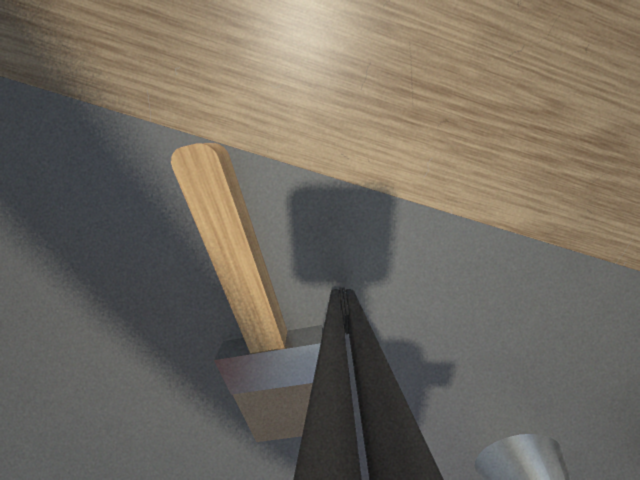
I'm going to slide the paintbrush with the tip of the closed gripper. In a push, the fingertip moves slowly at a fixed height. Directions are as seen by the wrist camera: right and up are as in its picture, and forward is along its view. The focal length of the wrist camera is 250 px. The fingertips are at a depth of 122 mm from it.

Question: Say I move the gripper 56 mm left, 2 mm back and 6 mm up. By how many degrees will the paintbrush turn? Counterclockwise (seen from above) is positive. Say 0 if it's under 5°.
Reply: 18

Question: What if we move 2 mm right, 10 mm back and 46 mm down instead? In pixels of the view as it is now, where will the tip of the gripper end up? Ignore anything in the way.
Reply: [347, 404]

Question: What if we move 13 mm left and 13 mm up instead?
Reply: [315, 269]
